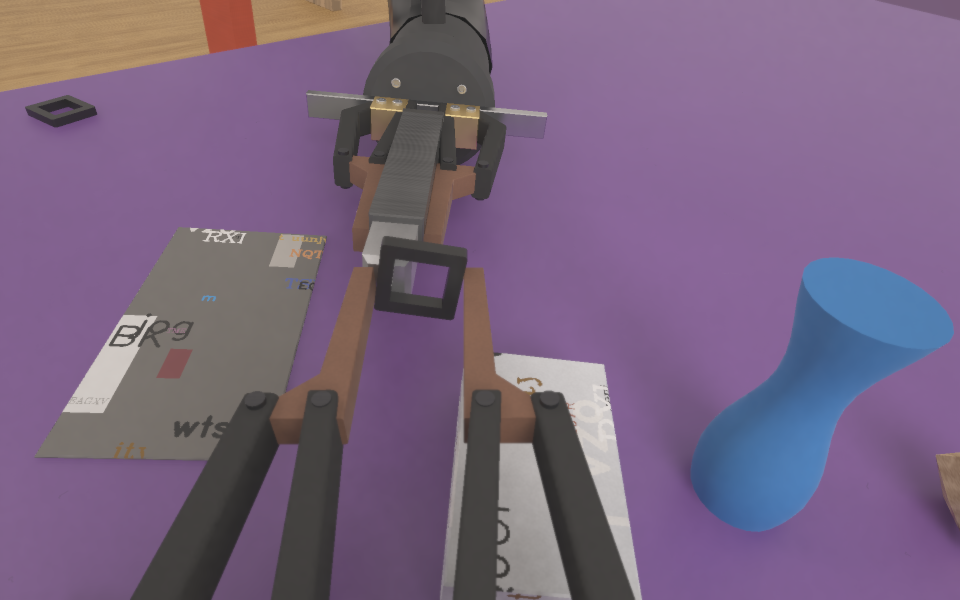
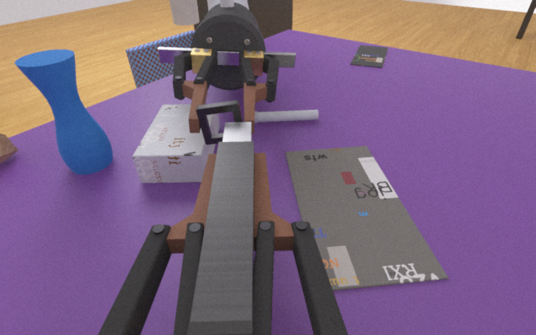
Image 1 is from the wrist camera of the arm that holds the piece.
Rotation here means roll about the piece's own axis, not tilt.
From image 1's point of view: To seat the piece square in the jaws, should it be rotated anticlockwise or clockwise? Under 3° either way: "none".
anticlockwise
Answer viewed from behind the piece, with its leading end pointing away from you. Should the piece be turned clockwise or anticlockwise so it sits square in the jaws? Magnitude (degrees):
anticlockwise, 10°
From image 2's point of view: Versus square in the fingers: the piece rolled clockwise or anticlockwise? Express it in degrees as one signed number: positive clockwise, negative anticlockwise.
-10
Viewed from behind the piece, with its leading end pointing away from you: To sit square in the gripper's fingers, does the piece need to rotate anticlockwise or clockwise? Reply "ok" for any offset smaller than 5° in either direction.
anticlockwise
